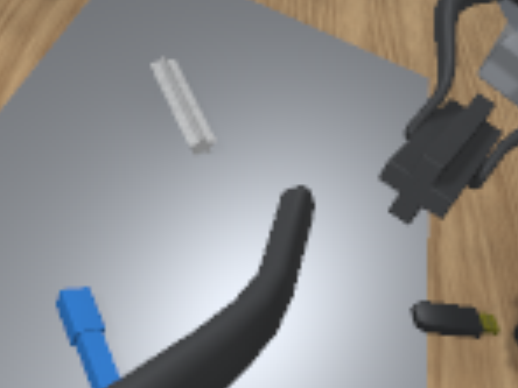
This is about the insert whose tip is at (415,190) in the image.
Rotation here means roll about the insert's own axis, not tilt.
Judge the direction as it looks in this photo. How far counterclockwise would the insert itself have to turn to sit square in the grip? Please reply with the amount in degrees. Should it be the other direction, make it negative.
-5
